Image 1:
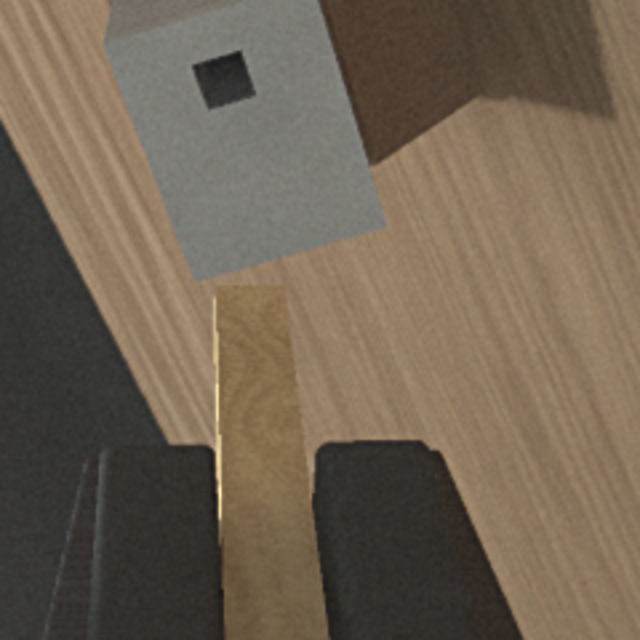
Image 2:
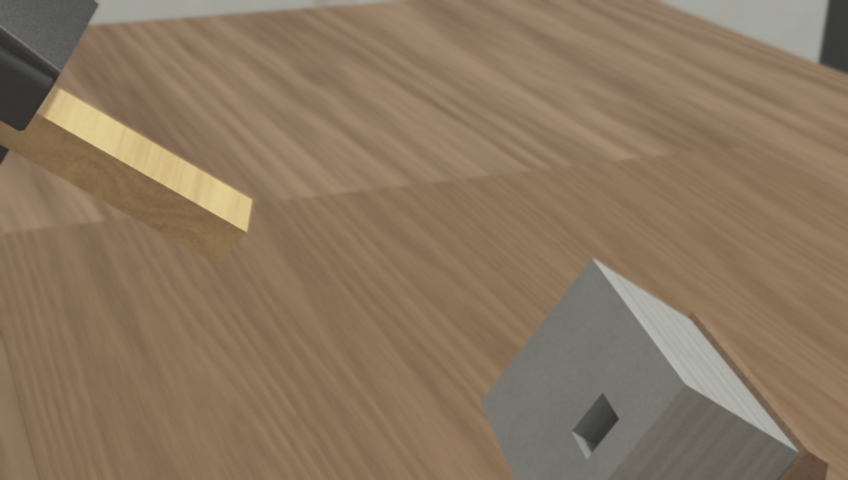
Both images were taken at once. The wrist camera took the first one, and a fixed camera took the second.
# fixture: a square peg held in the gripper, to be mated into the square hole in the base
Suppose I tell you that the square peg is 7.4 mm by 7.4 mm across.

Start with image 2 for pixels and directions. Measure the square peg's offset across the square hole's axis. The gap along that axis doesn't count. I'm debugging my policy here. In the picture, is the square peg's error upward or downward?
Downward

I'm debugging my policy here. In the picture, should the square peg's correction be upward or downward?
Upward

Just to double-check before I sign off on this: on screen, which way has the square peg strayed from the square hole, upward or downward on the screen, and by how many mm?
Downward, 1.3 mm
